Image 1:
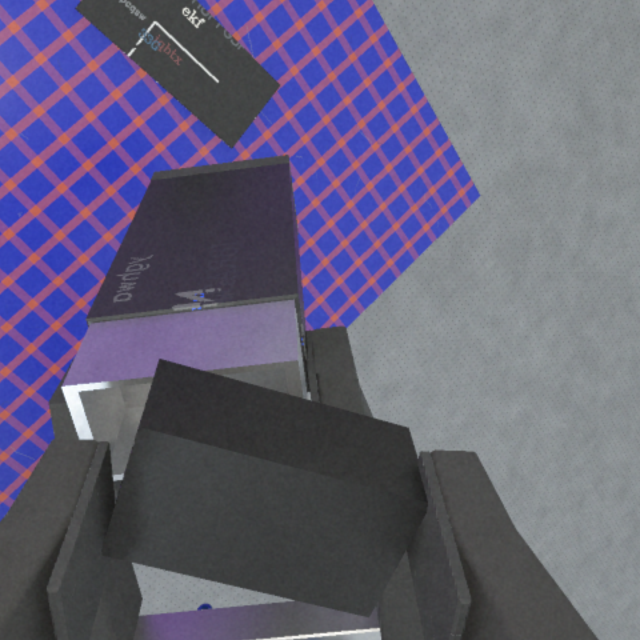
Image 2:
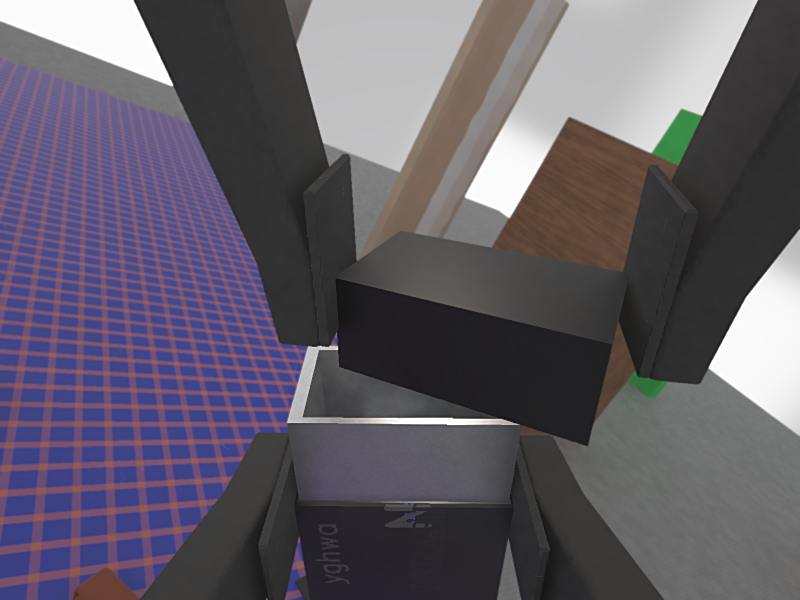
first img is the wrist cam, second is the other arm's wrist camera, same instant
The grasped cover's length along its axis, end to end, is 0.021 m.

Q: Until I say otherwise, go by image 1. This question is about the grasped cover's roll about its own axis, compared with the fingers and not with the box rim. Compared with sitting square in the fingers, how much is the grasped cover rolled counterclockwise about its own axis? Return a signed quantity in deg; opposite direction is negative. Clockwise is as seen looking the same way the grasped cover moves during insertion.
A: -16.5
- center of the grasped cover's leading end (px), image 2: (475, 364)
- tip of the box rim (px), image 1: (191, 424)

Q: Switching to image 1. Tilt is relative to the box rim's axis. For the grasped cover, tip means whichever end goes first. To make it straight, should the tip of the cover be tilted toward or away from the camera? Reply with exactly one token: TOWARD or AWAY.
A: TOWARD
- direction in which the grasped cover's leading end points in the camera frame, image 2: [-0.01, 0.88, 0.47]
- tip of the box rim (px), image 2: (404, 381)
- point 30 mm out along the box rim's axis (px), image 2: (405, 265)

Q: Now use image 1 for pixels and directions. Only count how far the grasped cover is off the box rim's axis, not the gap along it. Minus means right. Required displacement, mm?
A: 15.5 mm
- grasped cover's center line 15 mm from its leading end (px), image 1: (263, 503)
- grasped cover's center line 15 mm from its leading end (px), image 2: (481, 304)
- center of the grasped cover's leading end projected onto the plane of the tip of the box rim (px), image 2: (472, 390)
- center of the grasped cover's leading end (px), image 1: (264, 450)
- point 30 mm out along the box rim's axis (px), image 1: (172, 538)
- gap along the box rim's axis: 7.2 mm

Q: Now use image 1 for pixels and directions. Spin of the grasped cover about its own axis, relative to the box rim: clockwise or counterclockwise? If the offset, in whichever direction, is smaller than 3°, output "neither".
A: clockwise
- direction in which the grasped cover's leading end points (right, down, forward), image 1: [-0.01, -0.41, 0.91]
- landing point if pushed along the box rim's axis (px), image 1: (264, 426)

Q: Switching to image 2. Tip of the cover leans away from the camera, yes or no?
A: No
